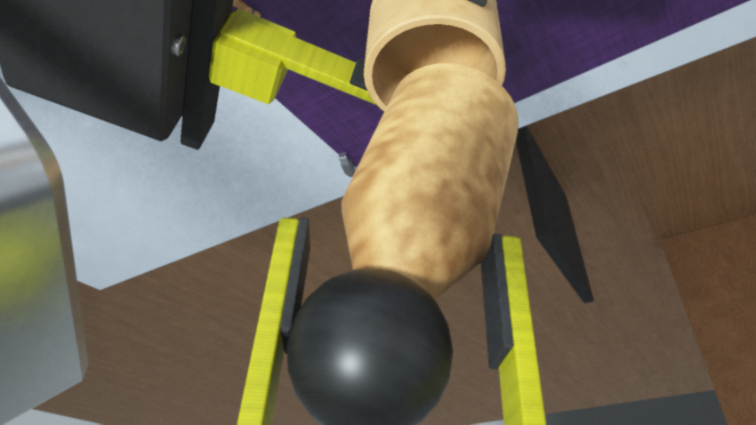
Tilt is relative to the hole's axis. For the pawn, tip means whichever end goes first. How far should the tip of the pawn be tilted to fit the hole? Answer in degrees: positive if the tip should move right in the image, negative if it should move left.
-15°

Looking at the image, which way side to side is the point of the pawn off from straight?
Right

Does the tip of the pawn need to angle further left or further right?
Further left

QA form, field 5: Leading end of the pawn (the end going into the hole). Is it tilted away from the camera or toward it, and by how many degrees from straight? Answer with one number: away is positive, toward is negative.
4°

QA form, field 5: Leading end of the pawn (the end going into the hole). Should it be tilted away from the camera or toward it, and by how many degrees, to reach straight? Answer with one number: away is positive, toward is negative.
-4°

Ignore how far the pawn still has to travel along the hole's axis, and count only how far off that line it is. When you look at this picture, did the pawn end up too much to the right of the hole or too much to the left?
right

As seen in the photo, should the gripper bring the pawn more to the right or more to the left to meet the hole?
It should bring it more to the left.

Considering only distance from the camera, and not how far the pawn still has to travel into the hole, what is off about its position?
It is too far from the camera

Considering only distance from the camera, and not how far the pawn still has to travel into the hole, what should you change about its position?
Move it closer to the camera

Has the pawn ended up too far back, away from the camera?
Yes
